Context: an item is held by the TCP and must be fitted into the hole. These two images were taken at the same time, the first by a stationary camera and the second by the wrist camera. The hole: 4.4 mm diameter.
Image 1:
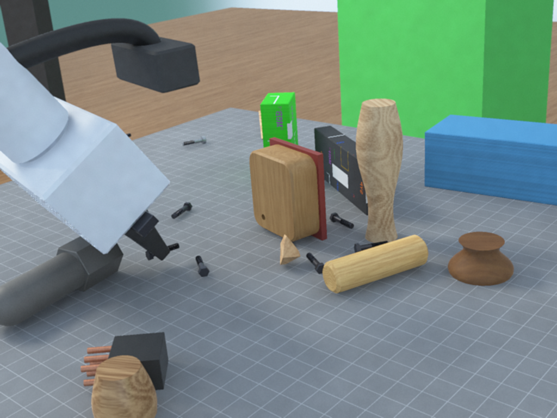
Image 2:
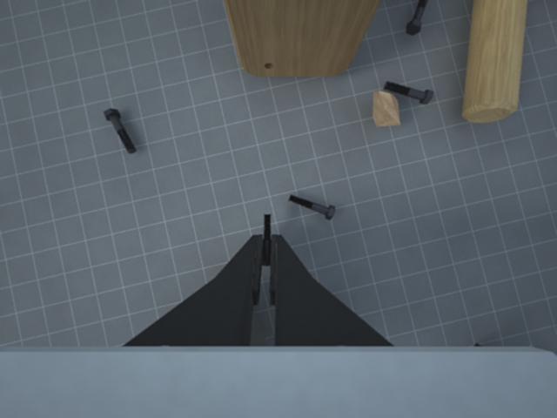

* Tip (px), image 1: (178, 245)
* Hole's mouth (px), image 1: (263, 217)
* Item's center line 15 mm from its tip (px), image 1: (157, 252)
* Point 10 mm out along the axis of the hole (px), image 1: (251, 221)
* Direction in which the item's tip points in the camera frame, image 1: [0.81, -0.27, 0.52]
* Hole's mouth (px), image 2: (269, 66)
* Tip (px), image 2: (267, 214)
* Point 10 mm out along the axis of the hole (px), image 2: (269, 87)
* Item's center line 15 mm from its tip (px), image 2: (267, 248)
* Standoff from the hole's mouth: 67.1 mm
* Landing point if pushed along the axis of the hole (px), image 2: (267, 66)
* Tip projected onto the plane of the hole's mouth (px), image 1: (262, 217)
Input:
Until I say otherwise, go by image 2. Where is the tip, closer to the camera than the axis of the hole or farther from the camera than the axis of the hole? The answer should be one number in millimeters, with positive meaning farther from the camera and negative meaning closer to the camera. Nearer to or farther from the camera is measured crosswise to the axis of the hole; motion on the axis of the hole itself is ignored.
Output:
0.1
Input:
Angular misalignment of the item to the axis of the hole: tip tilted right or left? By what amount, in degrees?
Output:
0°
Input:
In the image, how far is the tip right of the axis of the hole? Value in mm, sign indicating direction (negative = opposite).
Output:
-0.7
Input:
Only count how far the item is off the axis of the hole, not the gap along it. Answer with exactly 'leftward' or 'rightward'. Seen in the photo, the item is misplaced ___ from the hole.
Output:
leftward
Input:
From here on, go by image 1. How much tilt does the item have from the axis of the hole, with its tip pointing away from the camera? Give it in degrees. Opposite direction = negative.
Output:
0
